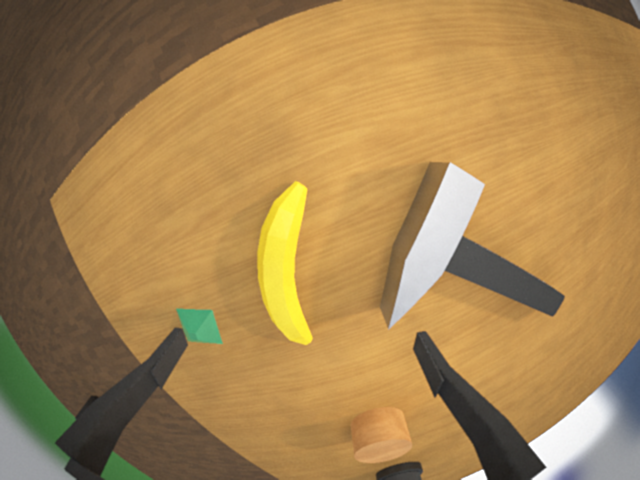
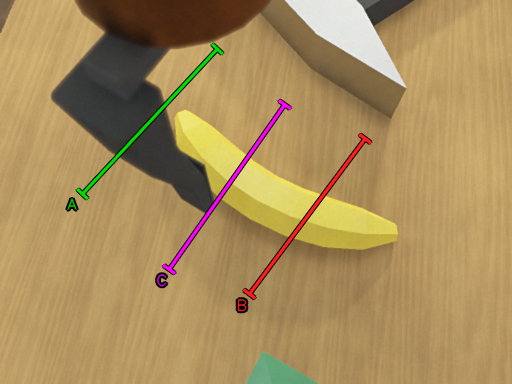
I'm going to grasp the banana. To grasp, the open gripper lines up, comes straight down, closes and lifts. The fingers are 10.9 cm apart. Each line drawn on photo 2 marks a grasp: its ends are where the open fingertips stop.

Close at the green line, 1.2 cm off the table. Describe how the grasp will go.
The fingers miss it, and close on air.
